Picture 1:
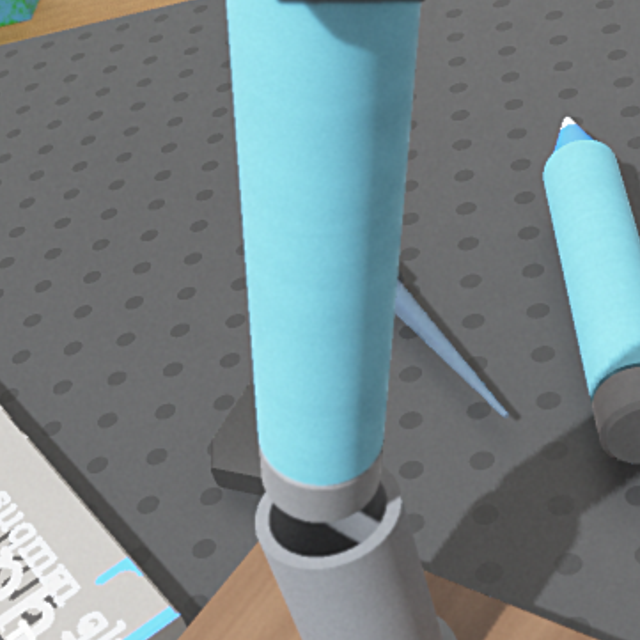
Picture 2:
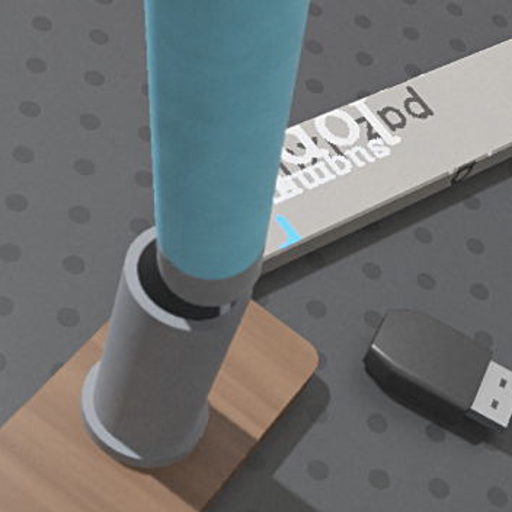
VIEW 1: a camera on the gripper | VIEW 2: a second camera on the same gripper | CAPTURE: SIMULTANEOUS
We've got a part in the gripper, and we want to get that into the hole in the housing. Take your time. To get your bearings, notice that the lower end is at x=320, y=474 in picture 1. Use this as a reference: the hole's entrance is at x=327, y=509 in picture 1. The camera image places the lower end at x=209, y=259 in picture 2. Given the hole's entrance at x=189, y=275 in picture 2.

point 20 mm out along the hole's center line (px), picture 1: x=288, y=403
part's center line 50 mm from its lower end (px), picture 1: x=322, y=202
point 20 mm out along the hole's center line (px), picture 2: x=221, y=181
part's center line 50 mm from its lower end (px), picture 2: x=224, y=30
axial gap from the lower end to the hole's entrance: 4.6 mm
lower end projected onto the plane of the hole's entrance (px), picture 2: x=202, y=279
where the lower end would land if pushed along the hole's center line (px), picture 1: x=328, y=497

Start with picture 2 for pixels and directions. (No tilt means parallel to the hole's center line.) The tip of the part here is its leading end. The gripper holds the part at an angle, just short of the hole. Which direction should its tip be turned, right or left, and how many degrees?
Left, 7 degrees

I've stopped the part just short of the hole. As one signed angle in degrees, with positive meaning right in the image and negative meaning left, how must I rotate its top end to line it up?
7°

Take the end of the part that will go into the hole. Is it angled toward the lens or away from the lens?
Away from the lens

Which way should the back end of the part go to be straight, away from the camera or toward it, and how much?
Away from the camera, 16 degrees.

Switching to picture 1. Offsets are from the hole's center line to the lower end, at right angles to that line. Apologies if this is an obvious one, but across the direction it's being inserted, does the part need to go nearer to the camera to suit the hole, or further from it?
nearer

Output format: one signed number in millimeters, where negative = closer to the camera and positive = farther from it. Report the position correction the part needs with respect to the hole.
-2.0
